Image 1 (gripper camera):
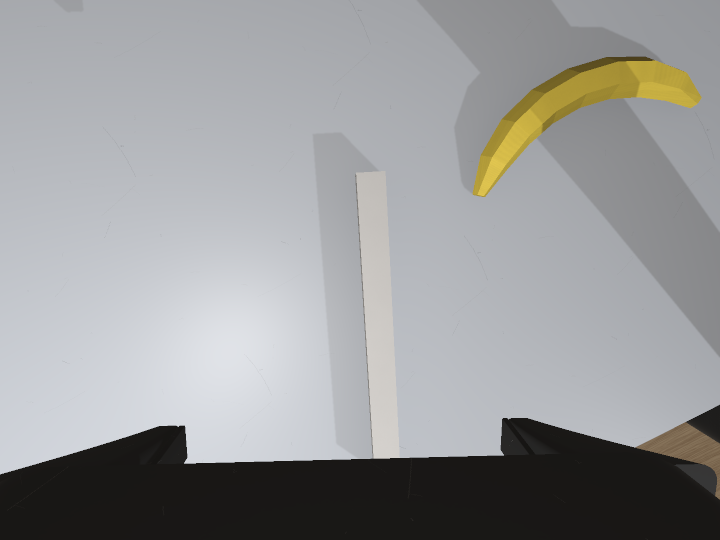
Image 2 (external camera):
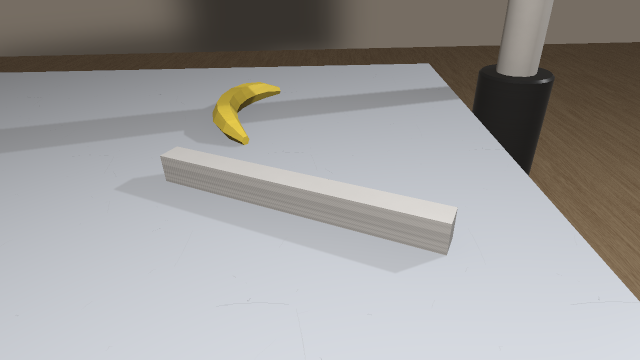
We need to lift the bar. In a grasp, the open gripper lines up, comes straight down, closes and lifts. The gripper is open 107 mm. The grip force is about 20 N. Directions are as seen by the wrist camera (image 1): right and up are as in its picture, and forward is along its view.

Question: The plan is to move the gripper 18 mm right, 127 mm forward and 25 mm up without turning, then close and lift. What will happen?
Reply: The fingers miss it, and close on air.
